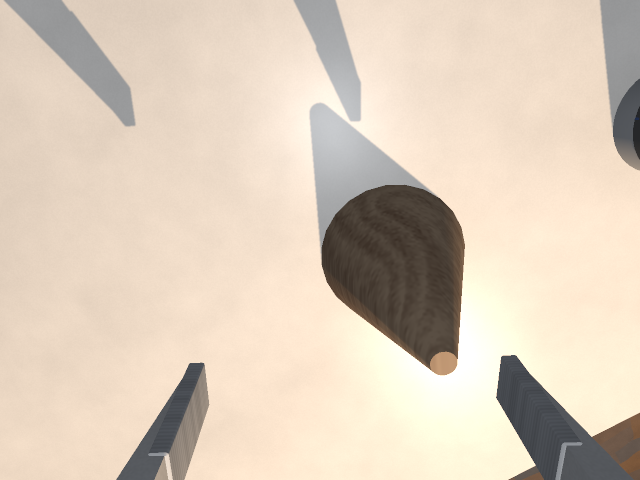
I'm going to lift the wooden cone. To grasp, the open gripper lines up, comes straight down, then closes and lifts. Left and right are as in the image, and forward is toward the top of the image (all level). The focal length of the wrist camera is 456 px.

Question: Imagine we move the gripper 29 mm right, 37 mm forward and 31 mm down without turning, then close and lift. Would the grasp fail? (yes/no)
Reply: yes

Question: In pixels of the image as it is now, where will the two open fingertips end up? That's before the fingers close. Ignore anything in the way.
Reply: (301, 238) and (558, 232)

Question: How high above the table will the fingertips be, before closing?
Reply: 77 mm

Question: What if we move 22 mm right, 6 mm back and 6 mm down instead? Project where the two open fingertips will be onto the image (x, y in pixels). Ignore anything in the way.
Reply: (280, 386) and (555, 380)

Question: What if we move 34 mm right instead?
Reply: (316, 383) and (605, 376)

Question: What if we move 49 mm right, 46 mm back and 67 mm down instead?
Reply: (346, 378) and (533, 373)

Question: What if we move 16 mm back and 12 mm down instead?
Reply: (218, 403) and (479, 396)

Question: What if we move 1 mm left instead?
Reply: (204, 383) and (495, 376)

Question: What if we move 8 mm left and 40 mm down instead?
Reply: (209, 322) and (439, 316)
